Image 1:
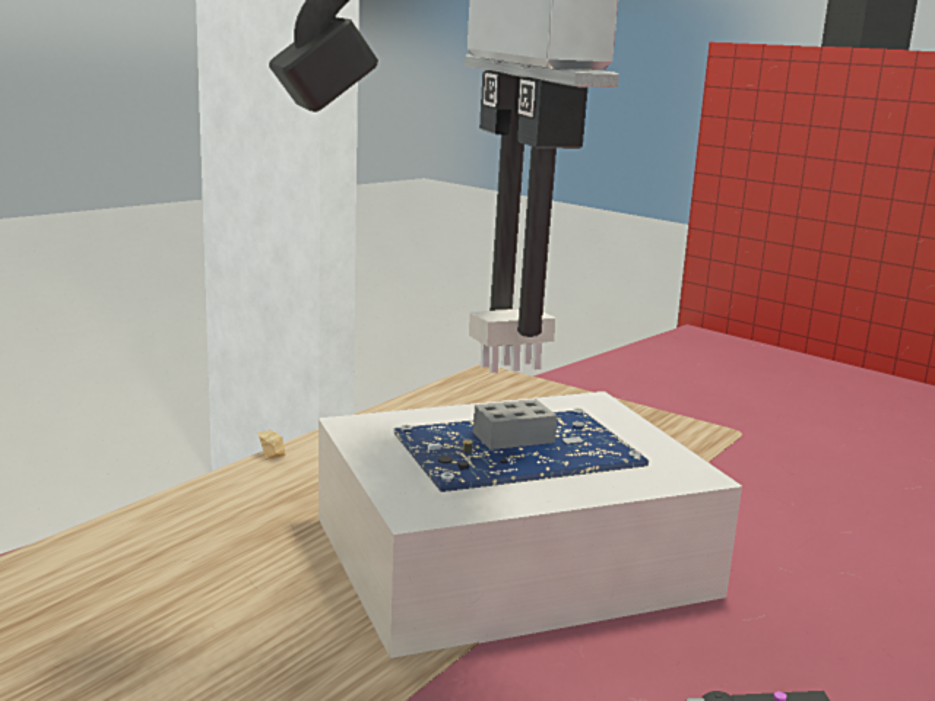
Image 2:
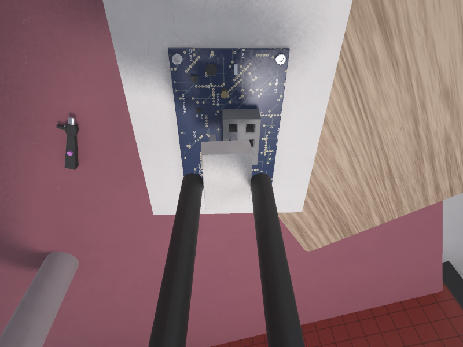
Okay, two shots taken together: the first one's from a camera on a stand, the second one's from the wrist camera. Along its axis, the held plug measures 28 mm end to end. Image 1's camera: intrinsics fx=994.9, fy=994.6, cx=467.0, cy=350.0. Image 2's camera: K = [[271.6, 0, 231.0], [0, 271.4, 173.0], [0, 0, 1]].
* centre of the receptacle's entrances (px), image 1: [515, 409]
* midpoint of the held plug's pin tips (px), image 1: [510, 367]
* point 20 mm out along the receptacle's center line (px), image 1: [517, 374]
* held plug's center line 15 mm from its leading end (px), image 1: [511, 339]
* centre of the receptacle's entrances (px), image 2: [241, 143]
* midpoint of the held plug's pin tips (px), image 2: [222, 154]
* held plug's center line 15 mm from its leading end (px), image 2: [225, 168]
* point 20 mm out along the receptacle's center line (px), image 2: [243, 159]
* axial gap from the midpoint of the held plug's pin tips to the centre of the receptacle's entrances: 29 mm
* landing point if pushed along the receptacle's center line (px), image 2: [222, 130]
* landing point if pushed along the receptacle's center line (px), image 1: [507, 419]
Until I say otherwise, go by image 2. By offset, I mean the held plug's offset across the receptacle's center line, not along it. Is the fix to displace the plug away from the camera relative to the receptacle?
Yes
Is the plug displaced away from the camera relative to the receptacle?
No
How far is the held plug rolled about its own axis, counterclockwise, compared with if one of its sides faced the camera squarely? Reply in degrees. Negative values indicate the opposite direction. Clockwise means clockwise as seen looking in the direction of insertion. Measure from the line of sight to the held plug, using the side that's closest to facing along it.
-6.8
